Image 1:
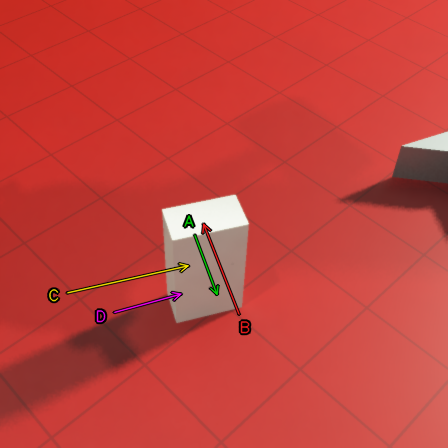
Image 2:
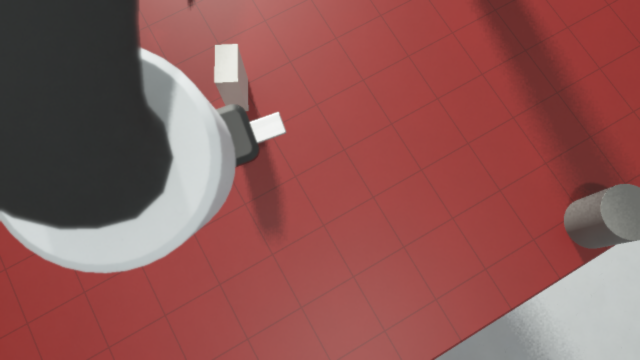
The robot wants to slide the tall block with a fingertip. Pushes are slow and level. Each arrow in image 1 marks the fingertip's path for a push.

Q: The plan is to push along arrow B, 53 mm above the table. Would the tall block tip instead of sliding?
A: Yes
